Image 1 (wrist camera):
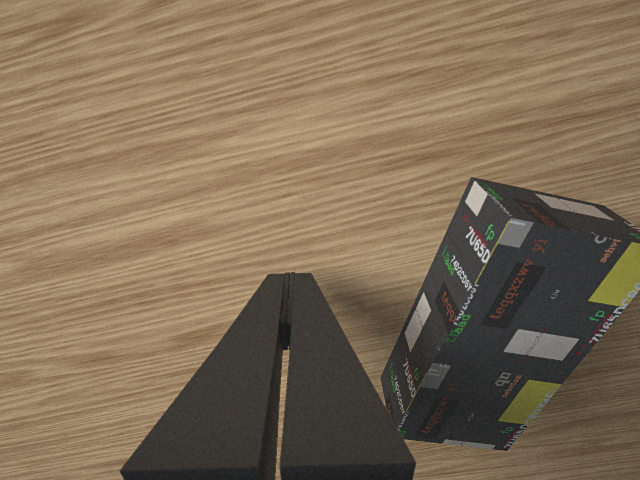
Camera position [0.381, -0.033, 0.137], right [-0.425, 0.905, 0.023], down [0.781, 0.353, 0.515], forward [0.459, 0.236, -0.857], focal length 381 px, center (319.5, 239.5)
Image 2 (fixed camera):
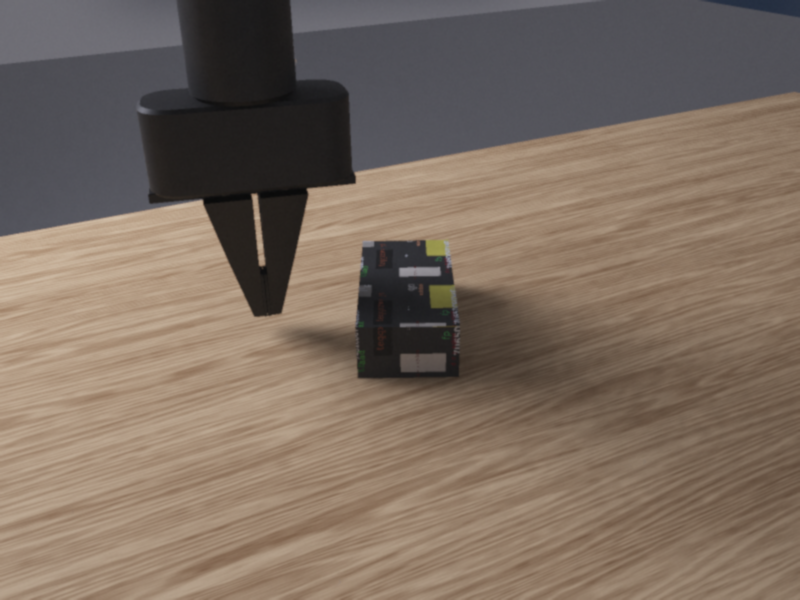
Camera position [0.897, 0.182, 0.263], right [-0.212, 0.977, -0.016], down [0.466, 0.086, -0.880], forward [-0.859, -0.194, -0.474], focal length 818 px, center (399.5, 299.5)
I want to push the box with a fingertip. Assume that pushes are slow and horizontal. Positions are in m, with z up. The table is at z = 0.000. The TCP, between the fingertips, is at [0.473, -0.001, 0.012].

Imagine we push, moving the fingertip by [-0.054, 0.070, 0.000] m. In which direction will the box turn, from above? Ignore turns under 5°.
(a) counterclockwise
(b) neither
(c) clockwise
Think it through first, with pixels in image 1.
The push goes from [290, 284] to [509, 244].
In image 1, it goes mostly right.
The center of mass is at [491, 329]. Projected to the push's height, it's at [486, 320].
The push's line passes above the center of mass.
Pushing right, above the center of mass, turns it clockwise.
Answer: c

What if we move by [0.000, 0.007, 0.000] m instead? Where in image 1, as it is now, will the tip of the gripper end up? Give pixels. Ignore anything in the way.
[305, 290]

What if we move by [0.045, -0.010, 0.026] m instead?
[220, 398]

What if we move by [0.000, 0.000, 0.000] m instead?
[290, 284]

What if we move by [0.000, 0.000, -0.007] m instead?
[291, 274]
